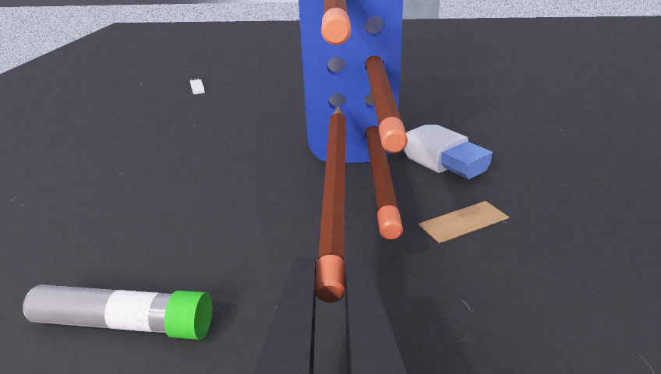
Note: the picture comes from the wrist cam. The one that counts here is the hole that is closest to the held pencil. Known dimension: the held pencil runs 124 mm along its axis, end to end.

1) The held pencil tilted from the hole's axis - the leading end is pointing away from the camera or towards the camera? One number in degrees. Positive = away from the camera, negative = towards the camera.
-2
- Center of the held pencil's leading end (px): [338, 107]
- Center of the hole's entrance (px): [337, 101]
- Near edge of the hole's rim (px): [337, 93]
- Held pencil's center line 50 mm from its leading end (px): [336, 158]
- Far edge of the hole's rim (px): [338, 110]
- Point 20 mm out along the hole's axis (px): [338, 117]
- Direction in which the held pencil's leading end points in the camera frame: [0.03, -0.56, 0.83]
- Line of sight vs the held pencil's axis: 24°
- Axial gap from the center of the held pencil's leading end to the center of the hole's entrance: 7.4 mm
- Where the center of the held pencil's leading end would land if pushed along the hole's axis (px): [338, 101]
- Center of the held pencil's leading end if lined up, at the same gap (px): [337, 107]
